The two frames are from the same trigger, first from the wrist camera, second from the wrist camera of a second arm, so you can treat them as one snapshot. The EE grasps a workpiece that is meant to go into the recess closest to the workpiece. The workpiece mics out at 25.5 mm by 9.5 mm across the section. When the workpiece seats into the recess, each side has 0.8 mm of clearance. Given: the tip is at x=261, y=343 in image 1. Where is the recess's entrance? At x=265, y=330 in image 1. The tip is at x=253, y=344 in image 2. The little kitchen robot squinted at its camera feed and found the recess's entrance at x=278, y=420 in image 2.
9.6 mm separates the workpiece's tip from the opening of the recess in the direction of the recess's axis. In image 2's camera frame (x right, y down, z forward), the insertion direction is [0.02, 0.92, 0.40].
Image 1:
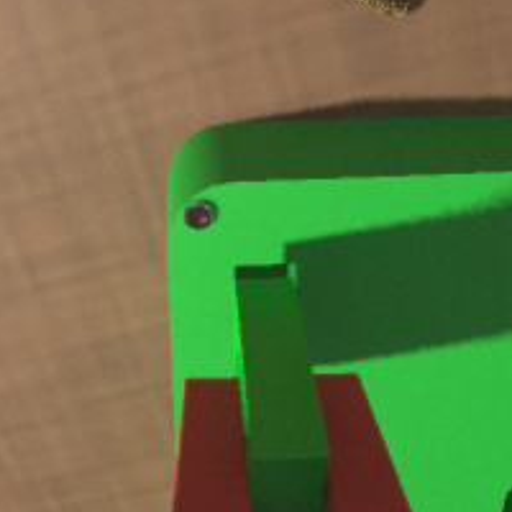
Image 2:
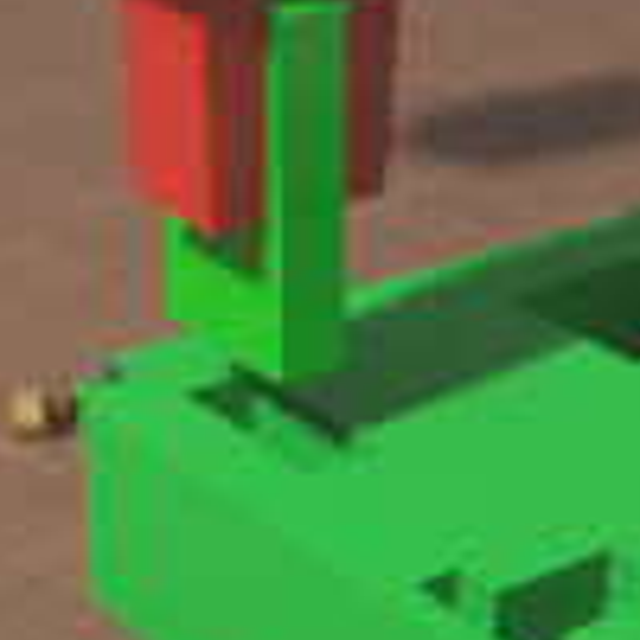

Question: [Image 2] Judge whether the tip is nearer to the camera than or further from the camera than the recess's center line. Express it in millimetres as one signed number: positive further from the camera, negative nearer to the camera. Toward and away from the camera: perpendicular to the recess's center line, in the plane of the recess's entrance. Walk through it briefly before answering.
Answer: Image 2: tip at x=253, y=344, recess at x=278, y=420
Image 1: tip at x=261, y=343, recess at x=265, y=330
Let g be the gap along the axis, d the offset away from image 2's camera, and s the offset to the right in image 2
s ≈ -3.3 mm
In image 2 it looks 9.5 mm out along the axis: 0.9 g + 0.44 d = 9.5
In image 1 it looks 2.0 mm out along the axis: 0.53 g - 0.61 d + 0.59 s = 2.0
Solving: g = 9.6 mm, d = 1.9 mm
Final answer: 1.9
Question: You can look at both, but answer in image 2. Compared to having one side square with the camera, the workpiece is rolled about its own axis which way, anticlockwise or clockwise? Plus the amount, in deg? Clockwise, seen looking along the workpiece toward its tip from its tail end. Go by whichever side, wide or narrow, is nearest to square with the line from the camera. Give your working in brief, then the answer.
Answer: Across its tip, its midline runs from x=224, y=352 to x=281, y=336
Square to the camera, that would run from x=219, y=344 to x=287, y=344
So it's rolled about 34° anticlockwise
Final answer: anticlockwise, 34°
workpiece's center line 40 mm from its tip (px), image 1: x=282, y=499
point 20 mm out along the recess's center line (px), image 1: x=275, y=395
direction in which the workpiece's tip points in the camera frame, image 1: [0.02, -0.35, 0.94]
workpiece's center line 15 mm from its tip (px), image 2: x=252, y=232
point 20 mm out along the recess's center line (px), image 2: x=280, y=274
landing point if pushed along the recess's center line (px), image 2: x=252, y=413
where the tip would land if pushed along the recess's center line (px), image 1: x=257, y=314
